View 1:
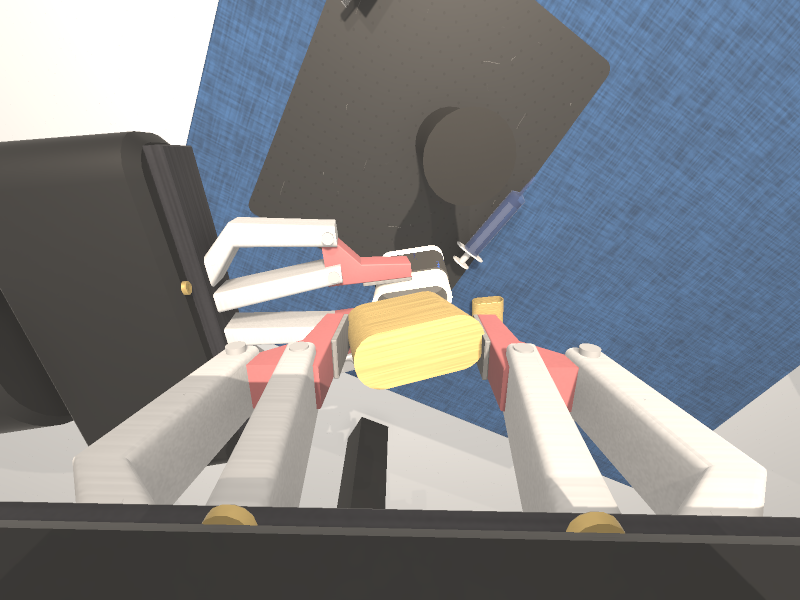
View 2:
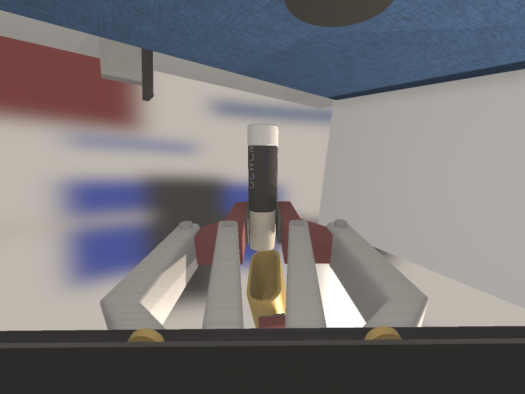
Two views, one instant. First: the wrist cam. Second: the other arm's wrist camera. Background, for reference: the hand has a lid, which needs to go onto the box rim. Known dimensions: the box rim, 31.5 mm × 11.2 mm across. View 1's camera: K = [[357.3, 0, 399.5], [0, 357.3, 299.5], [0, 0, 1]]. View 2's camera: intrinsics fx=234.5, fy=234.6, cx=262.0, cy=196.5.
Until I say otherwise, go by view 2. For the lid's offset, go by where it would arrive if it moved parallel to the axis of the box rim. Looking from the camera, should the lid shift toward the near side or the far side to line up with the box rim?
Far side
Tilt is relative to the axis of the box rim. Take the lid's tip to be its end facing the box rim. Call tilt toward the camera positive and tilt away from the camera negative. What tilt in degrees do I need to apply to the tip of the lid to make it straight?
-15°
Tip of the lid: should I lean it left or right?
Right.
